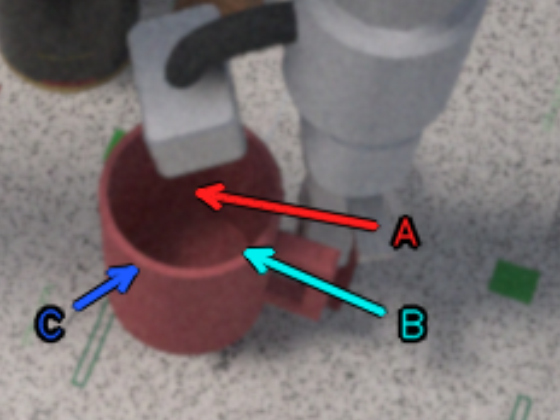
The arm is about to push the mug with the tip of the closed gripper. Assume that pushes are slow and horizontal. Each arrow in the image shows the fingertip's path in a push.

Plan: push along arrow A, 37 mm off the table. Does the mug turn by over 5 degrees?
Yes

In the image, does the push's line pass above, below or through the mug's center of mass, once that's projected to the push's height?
Above it

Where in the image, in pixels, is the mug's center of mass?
(200, 251)

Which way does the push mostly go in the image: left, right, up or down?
left

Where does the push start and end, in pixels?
From (374, 225) to (200, 193)
